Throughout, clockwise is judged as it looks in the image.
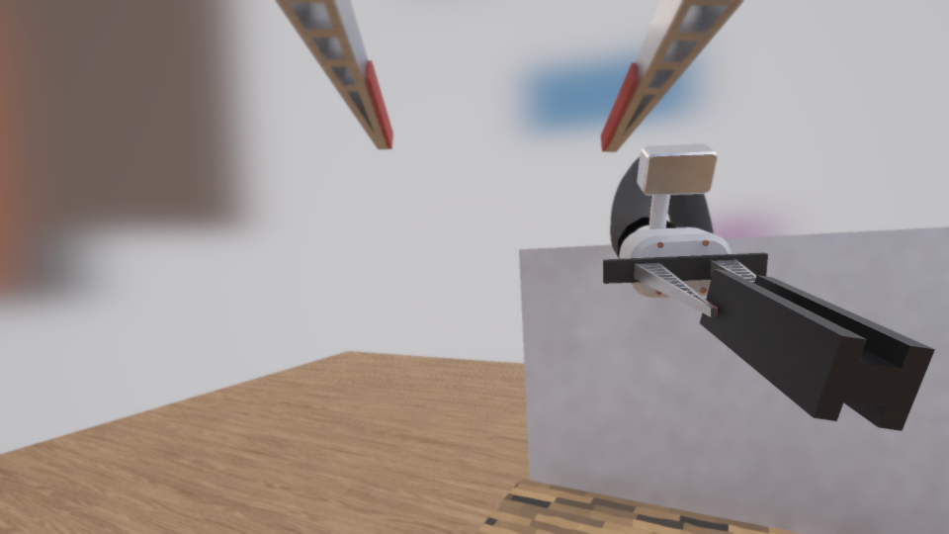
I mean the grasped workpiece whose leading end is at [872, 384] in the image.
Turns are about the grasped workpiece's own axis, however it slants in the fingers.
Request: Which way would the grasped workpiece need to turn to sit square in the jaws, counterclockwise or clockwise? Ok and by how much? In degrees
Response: counterclockwise, 11°
